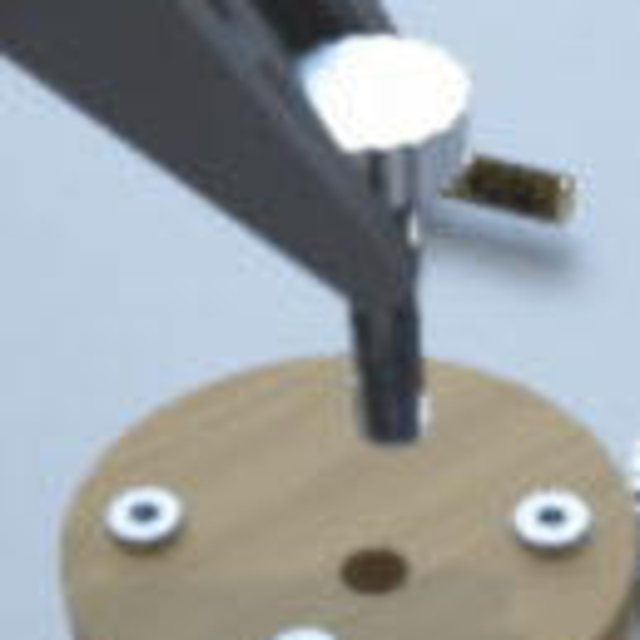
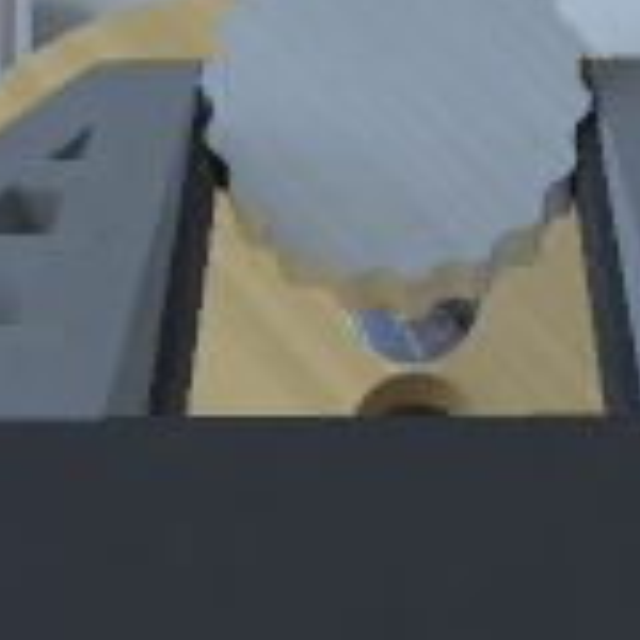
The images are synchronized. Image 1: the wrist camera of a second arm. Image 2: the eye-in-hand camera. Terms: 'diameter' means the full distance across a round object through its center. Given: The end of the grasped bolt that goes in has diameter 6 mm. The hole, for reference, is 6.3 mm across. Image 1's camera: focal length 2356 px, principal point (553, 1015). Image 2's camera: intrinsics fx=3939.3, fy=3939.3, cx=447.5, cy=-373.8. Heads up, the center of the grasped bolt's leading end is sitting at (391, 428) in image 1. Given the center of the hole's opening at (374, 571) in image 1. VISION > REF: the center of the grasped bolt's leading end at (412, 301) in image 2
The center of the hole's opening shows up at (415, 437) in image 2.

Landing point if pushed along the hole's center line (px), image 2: (413, 386)
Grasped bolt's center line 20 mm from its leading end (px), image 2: (401, 168)
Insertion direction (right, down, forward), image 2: [0.00, 0.41, 0.91]
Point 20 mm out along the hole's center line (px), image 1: (358, 385)
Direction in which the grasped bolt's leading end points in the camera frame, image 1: [0.00, 0.62, 0.79]
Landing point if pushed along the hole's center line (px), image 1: (402, 571)
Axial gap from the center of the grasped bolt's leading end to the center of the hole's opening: 16 mm
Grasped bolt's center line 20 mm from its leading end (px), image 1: (377, 214)
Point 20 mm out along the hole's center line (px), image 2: (414, 331)
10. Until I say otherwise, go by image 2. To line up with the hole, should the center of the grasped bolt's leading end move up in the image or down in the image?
Down
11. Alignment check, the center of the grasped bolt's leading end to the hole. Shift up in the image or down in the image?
Down
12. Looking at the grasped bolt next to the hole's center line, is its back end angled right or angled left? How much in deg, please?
1 deg left
